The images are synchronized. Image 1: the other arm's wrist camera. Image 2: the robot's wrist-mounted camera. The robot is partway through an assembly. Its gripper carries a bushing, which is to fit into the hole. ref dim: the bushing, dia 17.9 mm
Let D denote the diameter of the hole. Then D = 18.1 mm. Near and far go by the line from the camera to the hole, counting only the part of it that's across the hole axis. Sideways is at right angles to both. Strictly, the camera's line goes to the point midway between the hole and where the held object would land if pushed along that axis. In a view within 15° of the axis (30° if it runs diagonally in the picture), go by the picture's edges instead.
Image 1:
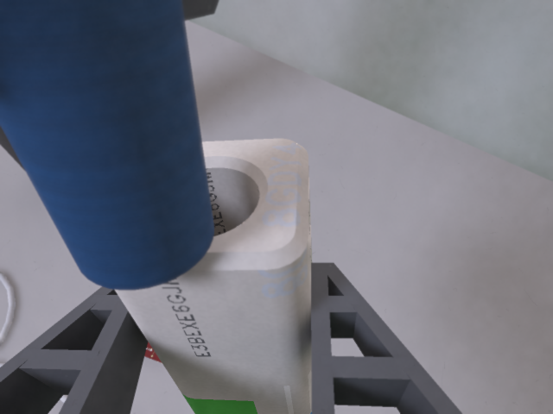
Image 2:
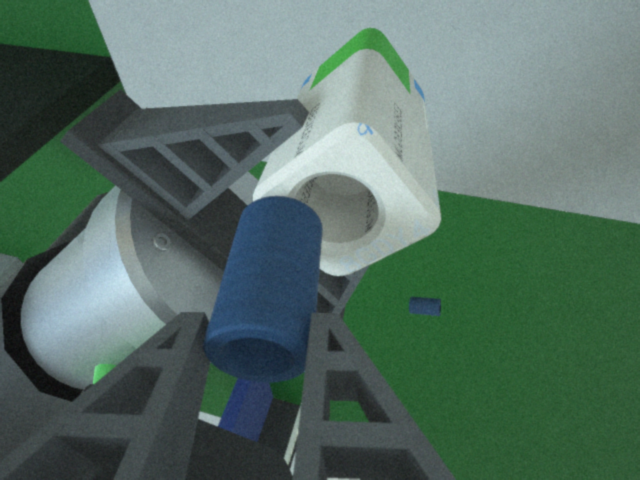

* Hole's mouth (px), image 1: [201, 192]
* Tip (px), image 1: [147, 235]
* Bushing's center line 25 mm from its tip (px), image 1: [83, 37]
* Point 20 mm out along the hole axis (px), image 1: [164, 65]
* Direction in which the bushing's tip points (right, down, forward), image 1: [-0.01, 0.76, 0.65]
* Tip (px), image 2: [281, 228]
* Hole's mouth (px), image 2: [334, 215]
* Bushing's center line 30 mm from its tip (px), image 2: [258, 353]
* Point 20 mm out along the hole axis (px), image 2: [322, 285]
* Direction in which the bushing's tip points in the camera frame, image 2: [0.06, -0.70, 0.71]
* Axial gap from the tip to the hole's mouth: 1.5 mm
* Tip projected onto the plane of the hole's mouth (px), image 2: [282, 223]
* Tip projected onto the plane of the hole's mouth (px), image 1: [151, 243]
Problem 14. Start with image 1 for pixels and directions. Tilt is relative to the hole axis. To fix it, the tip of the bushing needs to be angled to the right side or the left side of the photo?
It needs to be angled to the right side.
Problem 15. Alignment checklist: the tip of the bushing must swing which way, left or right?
right
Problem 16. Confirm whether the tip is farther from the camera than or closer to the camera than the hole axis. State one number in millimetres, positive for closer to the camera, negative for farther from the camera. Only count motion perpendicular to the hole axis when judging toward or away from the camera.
+7.3
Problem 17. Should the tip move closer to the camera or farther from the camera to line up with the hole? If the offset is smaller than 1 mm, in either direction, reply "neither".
Farther
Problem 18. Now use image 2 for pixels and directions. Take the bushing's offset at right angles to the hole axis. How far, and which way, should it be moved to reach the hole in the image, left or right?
10.2 mm right
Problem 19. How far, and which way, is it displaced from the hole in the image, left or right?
10.2 mm left
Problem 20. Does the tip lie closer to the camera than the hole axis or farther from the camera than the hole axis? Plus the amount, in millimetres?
Farther, 5.9 mm
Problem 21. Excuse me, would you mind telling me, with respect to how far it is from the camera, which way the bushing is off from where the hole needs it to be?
Too far from the camera
